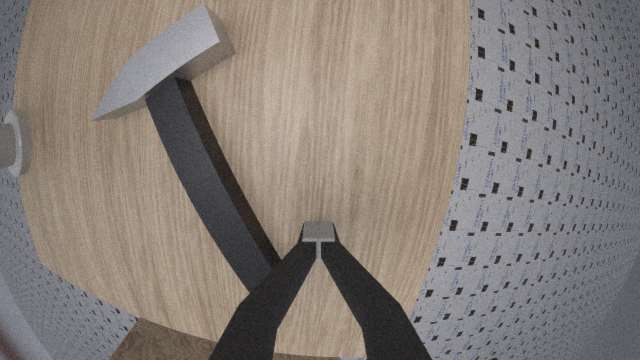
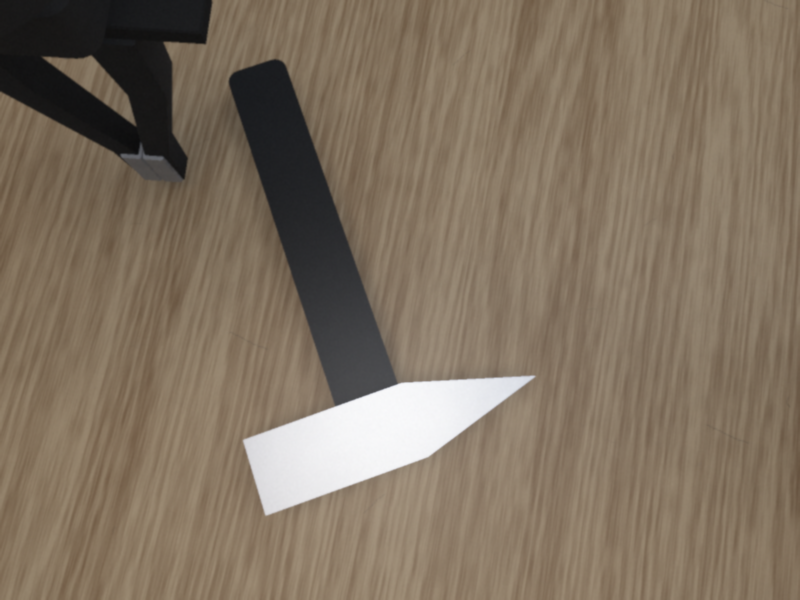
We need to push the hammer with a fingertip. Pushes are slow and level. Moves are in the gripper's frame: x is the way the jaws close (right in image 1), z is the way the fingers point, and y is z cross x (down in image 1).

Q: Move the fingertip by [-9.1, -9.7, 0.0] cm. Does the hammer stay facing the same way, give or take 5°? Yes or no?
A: No
